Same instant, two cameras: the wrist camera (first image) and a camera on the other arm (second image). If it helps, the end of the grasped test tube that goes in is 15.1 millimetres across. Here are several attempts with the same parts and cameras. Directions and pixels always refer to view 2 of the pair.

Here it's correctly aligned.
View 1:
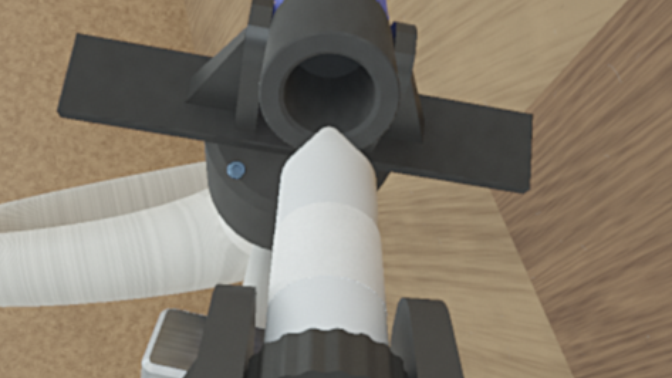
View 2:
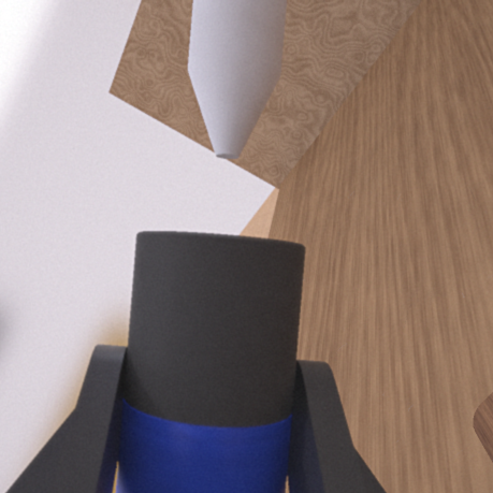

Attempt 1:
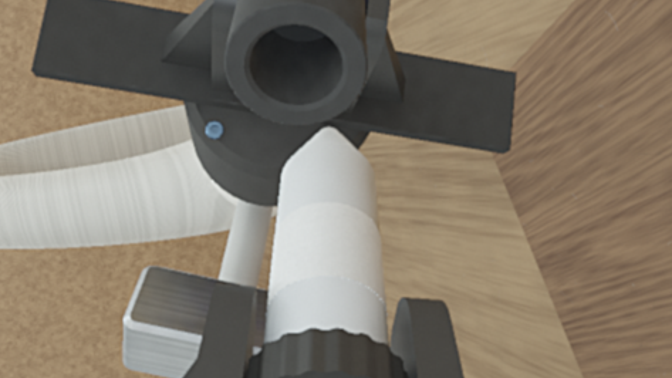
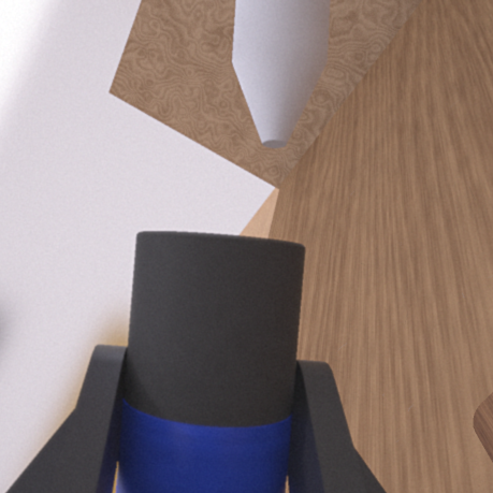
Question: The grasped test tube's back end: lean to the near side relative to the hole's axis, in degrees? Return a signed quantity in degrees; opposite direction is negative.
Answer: -6

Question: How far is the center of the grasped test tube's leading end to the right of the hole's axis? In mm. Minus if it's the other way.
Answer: 7.4

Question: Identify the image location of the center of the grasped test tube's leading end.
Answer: (274, 144)

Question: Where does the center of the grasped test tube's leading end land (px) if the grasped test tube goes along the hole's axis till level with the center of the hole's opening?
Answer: (266, 242)

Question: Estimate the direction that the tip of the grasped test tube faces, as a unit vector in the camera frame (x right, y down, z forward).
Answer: [-0.07, 0.99, -0.09]

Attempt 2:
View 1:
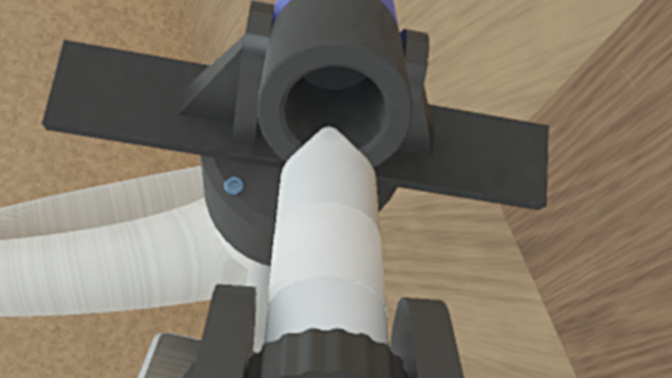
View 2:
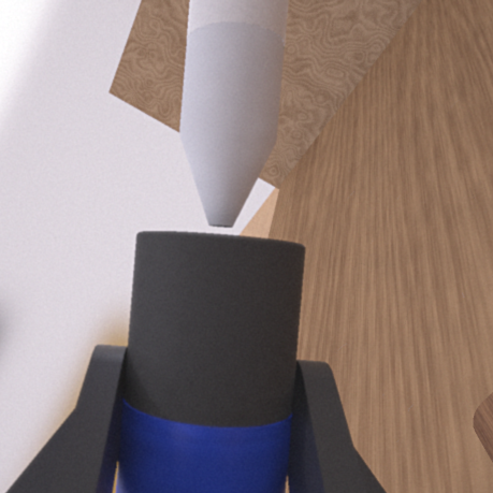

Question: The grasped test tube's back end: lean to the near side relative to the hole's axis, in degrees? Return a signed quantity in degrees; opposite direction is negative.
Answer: 0

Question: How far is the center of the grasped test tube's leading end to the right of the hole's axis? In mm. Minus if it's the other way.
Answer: -0.1

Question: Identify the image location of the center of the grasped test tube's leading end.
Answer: (220, 226)

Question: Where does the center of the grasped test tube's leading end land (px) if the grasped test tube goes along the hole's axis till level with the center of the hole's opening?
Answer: (219, 238)

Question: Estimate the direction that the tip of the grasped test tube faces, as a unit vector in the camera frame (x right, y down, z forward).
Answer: [-0.08, 1.00, 0.01]

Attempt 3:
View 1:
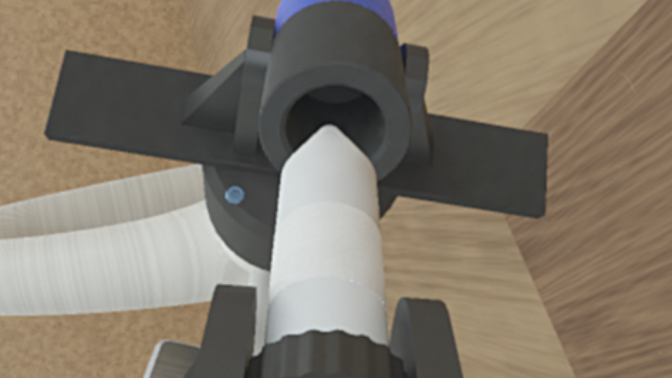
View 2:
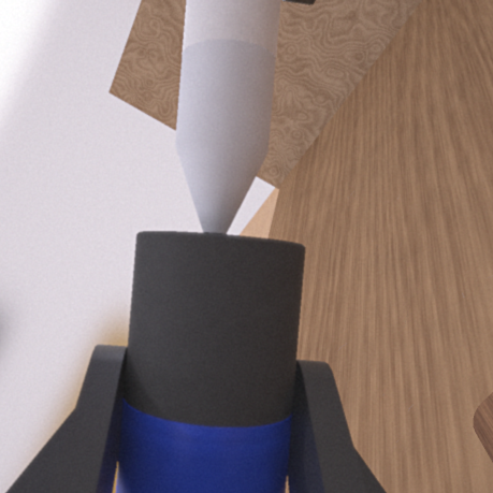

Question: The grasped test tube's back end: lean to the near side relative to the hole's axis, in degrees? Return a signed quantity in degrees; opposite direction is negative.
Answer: 0

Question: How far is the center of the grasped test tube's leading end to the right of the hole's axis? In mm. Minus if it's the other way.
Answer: -1.0

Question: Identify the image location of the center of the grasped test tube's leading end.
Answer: (214, 233)

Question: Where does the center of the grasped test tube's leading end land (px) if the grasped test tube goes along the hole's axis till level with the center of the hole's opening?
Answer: (214, 238)

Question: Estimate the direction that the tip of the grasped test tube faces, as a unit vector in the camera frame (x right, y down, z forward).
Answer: [-0.08, 1.00, 0.01]
